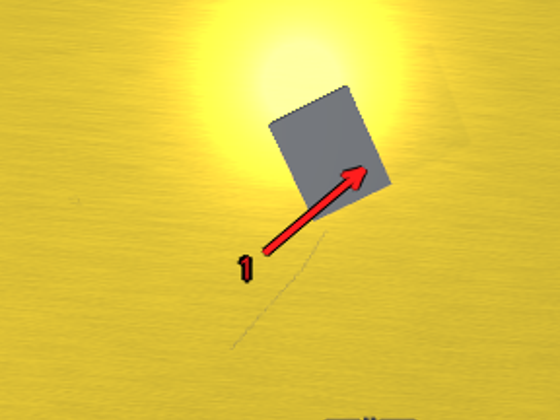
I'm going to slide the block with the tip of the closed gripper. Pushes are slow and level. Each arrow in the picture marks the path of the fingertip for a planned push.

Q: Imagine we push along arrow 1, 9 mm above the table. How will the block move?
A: It slides, and turns counterclockwise by about 50° (seen from above).
